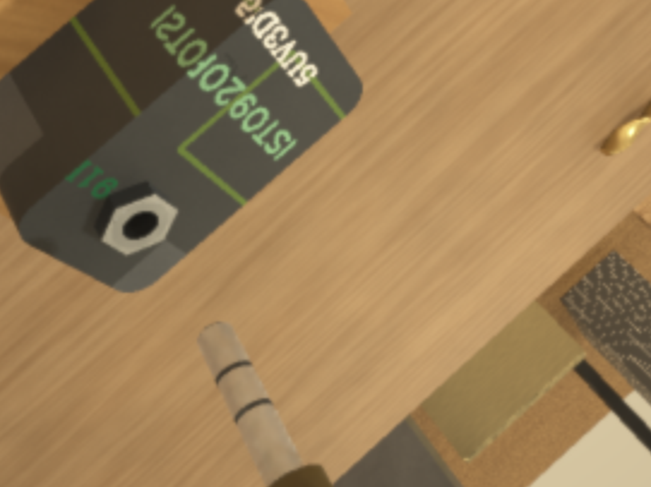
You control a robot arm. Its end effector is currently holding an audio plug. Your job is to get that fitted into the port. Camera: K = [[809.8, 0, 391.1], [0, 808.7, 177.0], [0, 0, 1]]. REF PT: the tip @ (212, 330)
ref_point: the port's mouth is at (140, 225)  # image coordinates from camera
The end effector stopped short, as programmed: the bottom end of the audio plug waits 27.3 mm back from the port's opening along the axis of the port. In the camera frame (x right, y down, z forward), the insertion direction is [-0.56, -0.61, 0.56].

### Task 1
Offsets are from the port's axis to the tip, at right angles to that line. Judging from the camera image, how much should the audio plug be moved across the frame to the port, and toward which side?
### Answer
1 mm toward the left

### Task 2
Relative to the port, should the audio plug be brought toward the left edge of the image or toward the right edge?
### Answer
It should be brought toward the left edge.

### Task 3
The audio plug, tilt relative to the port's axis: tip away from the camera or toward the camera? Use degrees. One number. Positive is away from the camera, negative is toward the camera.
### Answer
-2

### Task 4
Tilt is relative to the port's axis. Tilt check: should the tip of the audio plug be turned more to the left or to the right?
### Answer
left

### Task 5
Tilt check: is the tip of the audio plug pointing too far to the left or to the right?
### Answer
right

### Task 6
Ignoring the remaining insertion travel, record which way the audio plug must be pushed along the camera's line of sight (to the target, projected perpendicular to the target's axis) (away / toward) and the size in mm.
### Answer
Toward, 1 mm

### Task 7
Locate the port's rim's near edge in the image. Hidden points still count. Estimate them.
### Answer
(133, 214)

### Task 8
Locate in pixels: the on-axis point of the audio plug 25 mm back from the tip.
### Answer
(276, 457)

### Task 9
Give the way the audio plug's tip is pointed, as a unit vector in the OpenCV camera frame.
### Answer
[-0.51, -0.66, 0.55]

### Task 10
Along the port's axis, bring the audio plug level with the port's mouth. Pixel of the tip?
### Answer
(148, 226)

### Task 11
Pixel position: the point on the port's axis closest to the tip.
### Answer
(204, 330)
